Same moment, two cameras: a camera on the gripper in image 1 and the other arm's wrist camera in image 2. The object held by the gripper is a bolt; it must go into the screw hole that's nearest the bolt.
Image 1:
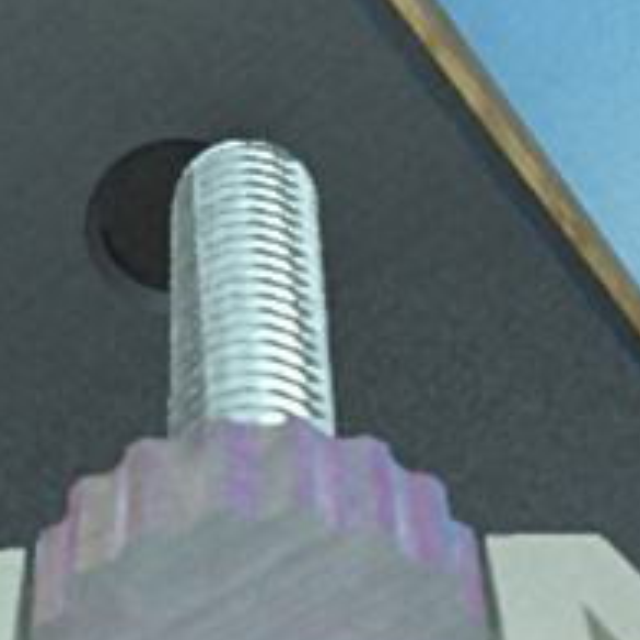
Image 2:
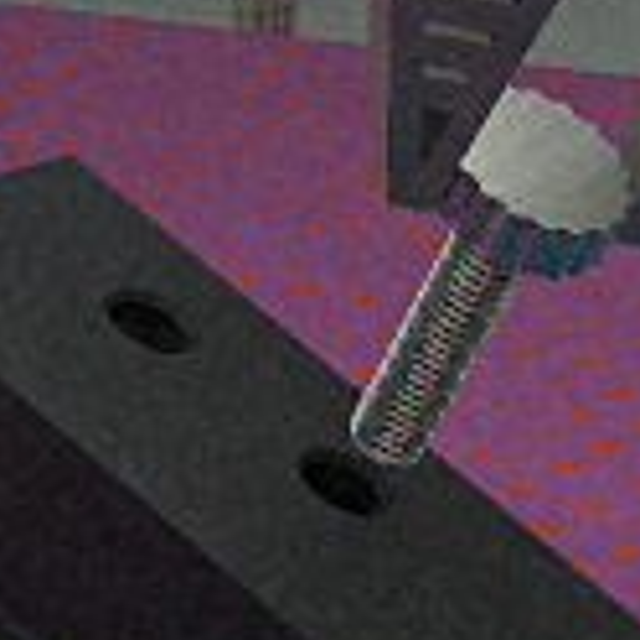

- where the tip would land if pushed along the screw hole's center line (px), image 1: [240, 175]
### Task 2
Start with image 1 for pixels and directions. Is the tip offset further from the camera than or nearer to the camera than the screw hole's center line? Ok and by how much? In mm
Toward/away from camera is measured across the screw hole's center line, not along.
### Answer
nearer, 2.5 mm
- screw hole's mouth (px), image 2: [345, 482]
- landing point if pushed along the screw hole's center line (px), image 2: [369, 469]
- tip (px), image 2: [383, 441]
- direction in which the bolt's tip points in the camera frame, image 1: [-0.02, -0.64, 0.77]
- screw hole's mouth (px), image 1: [177, 228]
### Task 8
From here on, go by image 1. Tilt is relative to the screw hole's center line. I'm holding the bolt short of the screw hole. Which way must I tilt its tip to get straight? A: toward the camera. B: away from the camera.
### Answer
B
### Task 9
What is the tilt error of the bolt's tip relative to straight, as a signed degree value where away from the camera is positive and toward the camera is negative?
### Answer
-9°
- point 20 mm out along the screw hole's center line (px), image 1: [198, 387]
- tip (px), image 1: [245, 200]
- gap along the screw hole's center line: 3.7 mm
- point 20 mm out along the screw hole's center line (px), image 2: [427, 320]
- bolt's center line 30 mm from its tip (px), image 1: [255, 563]
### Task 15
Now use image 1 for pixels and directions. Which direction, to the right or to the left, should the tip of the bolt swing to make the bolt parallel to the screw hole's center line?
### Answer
left
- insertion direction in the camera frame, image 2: [-0.41, 0.66, 0.64]
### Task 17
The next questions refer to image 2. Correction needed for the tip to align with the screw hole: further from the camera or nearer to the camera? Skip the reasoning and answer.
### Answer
nearer
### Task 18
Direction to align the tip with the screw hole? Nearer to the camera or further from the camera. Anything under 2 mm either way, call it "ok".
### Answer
nearer
